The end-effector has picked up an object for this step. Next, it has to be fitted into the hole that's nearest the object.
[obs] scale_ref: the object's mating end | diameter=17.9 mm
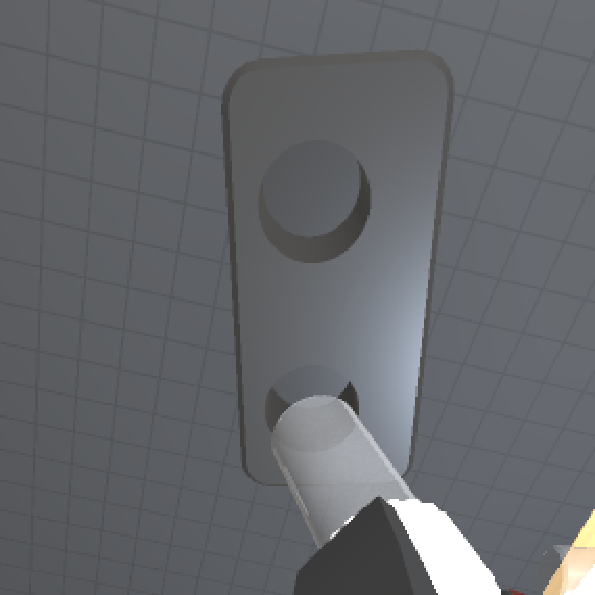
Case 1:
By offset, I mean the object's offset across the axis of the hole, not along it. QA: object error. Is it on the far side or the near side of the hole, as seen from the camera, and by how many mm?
Near side, 1 mm
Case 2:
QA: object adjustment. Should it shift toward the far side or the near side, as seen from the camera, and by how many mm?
Far side, 1 mm
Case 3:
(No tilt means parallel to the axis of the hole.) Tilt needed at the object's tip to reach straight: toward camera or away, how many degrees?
Away, 4°
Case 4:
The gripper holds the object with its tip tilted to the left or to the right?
The tip is tilted to the left.
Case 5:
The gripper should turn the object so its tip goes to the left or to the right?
So the tip goes to the right.
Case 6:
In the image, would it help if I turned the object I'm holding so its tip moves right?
Yes
